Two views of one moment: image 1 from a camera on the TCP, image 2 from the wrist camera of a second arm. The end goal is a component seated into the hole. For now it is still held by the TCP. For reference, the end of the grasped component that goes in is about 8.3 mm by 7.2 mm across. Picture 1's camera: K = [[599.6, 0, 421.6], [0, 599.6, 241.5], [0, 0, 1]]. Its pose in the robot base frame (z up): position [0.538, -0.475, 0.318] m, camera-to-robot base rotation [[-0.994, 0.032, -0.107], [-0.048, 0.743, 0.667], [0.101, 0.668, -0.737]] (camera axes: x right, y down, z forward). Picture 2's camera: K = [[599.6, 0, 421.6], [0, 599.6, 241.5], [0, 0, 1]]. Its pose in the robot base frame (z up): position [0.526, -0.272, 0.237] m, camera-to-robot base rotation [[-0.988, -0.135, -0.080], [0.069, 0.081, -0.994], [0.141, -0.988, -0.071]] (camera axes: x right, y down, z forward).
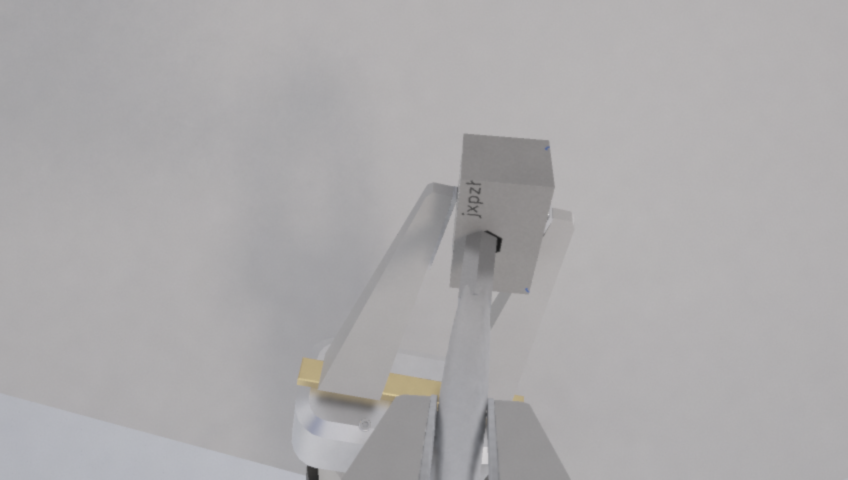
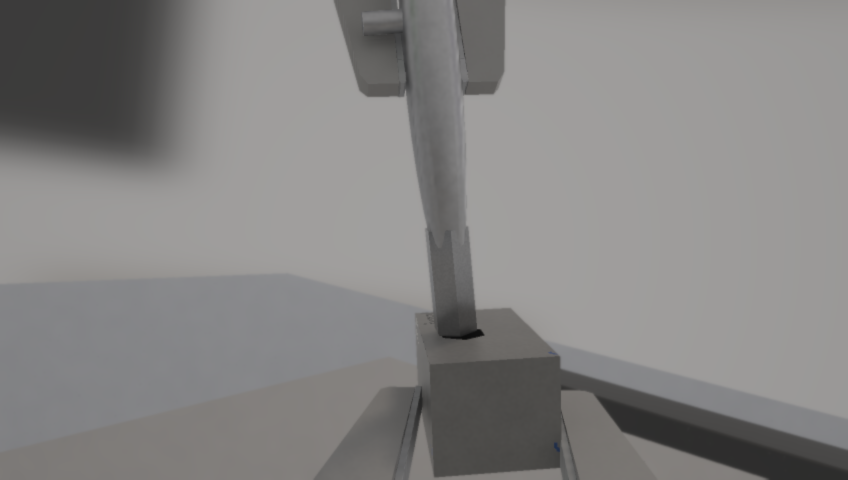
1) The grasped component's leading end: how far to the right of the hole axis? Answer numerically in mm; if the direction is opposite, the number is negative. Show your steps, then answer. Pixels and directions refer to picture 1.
Tip at (481,242), hole at (485,243)
Gap along the axis ≈ 0.5 mm
Pushed straight in, it lands at (481,240)
Its miss has a component of 4.0 px left
Scale that way ≈ 4.19 px/mm
Offset = 4.0 / 4.19 = 1.0 mm
Final answer: -1.0
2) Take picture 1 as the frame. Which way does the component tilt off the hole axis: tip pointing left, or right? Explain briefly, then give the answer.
Tip at (481,242)
50 mm back along its center line: (459,438)
If it were straight, that would be at (478,433)
The difference has a component of 19.0 px left
At about 5.58 px/mm, that's 19.0 / 5.58 = 3.4 mm
Its back end leans asin(3.4 / 50) = 4° that way, so its tip points right
Final answer: Right
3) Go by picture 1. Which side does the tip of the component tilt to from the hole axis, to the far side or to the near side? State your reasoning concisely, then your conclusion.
If it were straight, the component would be seen about 43° from end-on
It's seen about 46° from end-on
Its back end leans 46 - 43 = 3° to the far side, so its tip points to the near side
Final answer: Near side
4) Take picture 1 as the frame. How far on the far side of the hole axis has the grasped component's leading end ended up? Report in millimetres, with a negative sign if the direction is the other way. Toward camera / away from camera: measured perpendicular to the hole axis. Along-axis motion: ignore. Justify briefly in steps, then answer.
Picture 1: tip at (481,242), hole at (485,243)
Picture 2: tip at (455,330), hole at (462,333)
Let g be the gap along the axis, d the offset away from picture 1's camera, and s the offset to the right in picture 1
s ≈ -1.0 mm
In picture 1 it looks -0.4 mm out along the axis: 0.68 g + 0.73 d = -0.4
In picture 2 it looks 0.7 mm out along the axis: 0.97 g - 0.25 d + 0.06 s = 0.7
Solving: g = 0.5 mm, d = -1.0 mm
Final answer: -1.0
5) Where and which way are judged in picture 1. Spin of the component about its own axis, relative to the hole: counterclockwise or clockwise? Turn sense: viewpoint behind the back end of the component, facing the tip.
Counterclockwise
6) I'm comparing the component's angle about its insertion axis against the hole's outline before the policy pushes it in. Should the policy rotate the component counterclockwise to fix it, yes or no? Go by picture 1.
No.
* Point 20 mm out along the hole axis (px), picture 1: (484,307)
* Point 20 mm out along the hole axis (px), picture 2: (458,224)
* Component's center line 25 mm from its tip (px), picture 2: (443,195)
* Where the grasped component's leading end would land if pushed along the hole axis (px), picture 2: (455,332)
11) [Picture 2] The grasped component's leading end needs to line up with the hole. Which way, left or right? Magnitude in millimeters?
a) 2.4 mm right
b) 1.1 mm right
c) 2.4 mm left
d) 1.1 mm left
b
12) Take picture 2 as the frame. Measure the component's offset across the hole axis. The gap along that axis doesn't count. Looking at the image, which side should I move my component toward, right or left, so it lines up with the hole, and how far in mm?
Right, 1.1 mm
